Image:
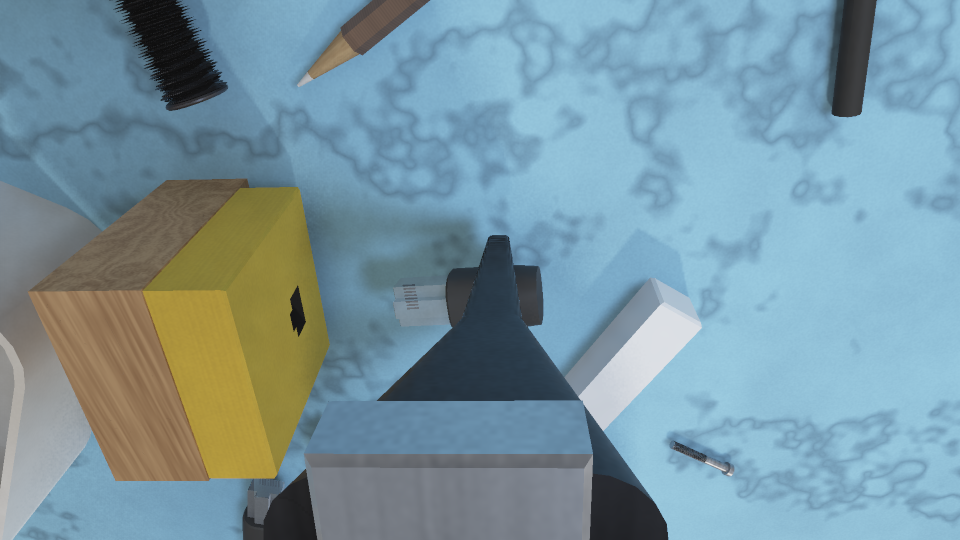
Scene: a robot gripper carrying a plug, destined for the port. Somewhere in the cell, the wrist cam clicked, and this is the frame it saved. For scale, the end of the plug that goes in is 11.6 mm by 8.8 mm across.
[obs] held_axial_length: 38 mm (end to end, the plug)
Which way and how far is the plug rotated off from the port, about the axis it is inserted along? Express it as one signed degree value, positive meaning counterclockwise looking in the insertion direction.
-9°
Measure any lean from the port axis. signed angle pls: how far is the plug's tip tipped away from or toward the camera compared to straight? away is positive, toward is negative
+9°
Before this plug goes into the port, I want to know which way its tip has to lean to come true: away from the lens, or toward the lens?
Toward the lens
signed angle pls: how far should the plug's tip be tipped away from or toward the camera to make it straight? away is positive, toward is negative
-9°
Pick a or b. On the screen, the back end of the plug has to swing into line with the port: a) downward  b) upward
a
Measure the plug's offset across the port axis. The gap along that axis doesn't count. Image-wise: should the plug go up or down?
Down
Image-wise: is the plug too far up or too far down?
Too far up
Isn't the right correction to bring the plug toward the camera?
Yes
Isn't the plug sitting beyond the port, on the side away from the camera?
Yes
